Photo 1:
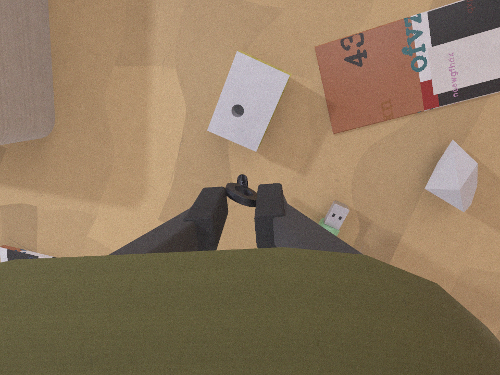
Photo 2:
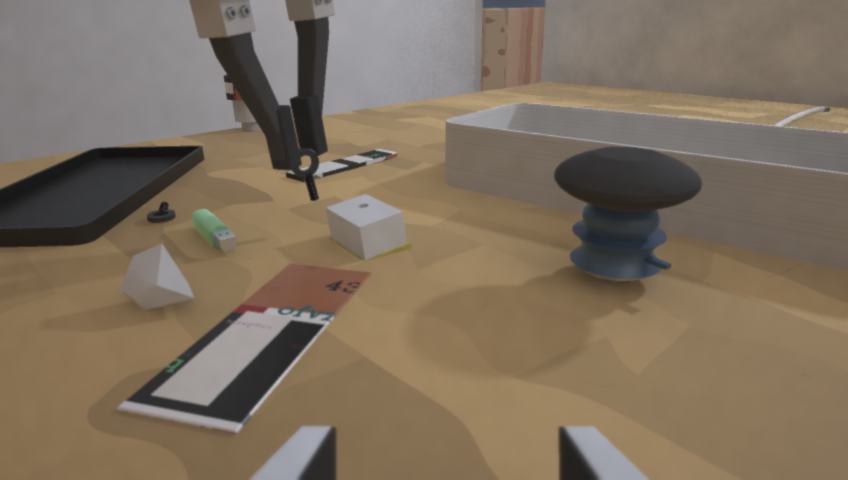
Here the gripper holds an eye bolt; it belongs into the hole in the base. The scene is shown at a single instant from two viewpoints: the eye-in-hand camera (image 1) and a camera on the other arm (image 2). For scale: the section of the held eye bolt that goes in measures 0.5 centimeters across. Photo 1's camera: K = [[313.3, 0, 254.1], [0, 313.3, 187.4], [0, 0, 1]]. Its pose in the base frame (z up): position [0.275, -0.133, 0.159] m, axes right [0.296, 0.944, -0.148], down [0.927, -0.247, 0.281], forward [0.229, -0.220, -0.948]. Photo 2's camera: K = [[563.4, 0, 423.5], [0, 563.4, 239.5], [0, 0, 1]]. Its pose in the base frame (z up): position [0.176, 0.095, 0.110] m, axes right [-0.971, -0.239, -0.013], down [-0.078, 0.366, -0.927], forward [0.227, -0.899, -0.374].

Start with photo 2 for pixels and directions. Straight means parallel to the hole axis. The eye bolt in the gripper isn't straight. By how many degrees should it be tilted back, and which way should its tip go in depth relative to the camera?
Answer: 4°, tip toward the camera

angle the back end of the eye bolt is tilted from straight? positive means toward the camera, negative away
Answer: +4°

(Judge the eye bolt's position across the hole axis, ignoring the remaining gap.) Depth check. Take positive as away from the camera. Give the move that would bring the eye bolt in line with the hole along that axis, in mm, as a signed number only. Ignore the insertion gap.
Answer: -20

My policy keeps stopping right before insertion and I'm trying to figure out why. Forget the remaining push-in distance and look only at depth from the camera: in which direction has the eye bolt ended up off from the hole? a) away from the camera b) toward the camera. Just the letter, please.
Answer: a

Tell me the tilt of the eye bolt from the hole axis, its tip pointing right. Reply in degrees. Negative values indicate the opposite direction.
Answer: +3

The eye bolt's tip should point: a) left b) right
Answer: a
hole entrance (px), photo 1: (237, 110)
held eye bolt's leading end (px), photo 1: (242, 178)
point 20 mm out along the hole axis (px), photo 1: (232, 115)
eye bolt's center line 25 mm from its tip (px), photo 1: (242, 197)
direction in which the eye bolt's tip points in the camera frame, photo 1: [-0.04, -0.32, 0.95]
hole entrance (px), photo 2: (363, 205)
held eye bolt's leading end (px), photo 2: (314, 199)
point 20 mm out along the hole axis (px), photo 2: (357, 168)
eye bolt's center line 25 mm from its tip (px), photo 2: (302, 155)
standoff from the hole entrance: 1 mm
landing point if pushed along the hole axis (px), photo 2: (314, 200)
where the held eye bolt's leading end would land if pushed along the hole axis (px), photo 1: (242, 178)
